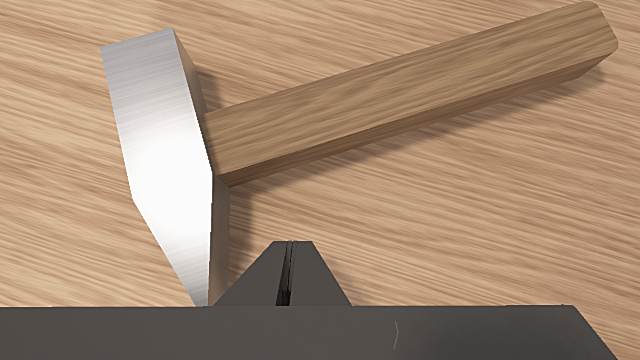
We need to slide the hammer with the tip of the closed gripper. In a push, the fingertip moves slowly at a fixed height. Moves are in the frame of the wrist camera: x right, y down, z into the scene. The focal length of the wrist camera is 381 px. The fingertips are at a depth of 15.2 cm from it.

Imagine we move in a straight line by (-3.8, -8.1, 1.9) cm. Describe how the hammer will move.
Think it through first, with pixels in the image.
The push goes from (293, 254) to (211, 66).
In the image, it goes mostly up.
The center of mass is at (198, 146). Projected to the push's height, it's at (195, 143).
The push's line passes right of the center of mass.
Pushing up, right of the center of mass, turns it counterclockwise.
Answer: It slides, and turns counterclockwise by about 35° (seen from above).

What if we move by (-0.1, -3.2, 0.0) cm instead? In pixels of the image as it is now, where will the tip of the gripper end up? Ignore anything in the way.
(289, 173)

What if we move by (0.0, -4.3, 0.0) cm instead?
(293, 147)
